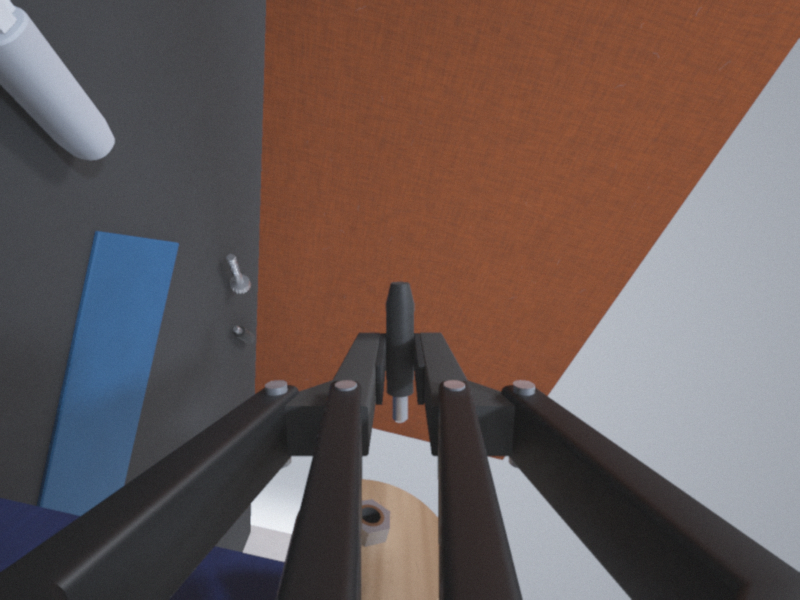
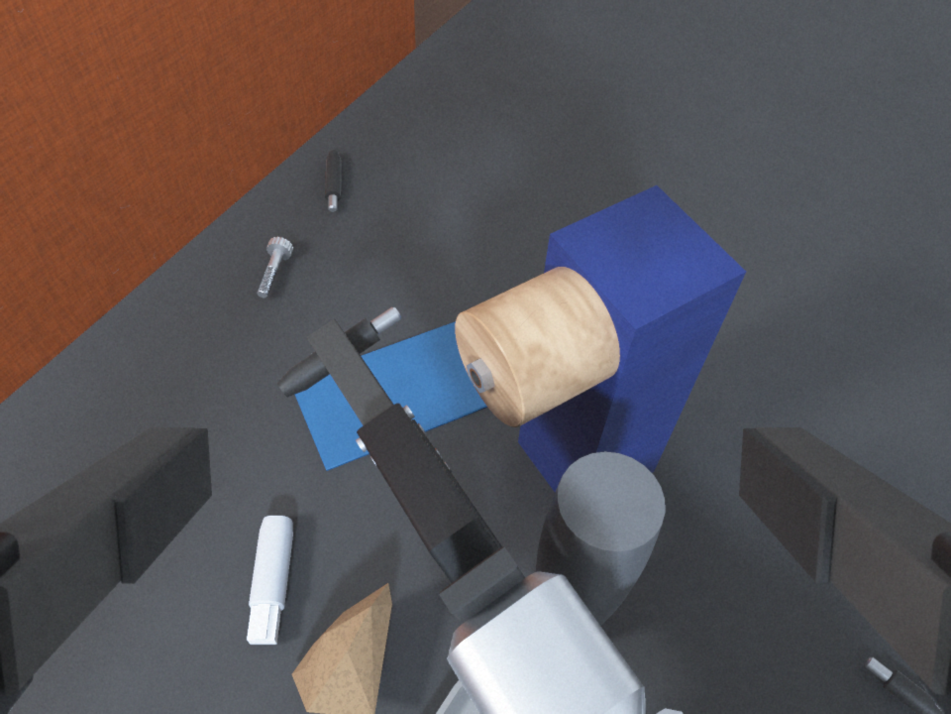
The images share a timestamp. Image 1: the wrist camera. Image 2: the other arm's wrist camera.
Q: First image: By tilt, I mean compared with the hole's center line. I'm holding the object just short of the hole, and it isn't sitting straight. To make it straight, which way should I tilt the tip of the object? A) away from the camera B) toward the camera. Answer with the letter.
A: B

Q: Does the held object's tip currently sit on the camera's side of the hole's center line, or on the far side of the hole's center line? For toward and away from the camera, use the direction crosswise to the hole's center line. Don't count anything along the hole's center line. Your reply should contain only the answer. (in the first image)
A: Far side

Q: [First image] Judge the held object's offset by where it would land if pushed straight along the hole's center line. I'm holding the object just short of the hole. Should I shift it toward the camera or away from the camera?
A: I should shift it toward the camera.

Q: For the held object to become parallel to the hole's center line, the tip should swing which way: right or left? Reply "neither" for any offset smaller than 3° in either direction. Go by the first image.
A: Left

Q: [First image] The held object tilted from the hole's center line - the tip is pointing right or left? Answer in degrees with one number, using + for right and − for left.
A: 15
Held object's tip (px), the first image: (400, 419)
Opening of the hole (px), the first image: (370, 515)
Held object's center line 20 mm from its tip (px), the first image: (400, 367)
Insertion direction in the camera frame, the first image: [-0.26, 0.95, 0.17]
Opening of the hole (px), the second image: (475, 378)
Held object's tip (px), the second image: (398, 312)
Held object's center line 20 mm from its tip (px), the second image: (352, 342)
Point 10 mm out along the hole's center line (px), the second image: (451, 390)
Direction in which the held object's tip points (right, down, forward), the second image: [0.82, -0.56, 0.11]
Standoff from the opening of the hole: 11 mm
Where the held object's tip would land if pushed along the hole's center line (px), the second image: (424, 299)
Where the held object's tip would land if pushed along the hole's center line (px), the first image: (392, 446)
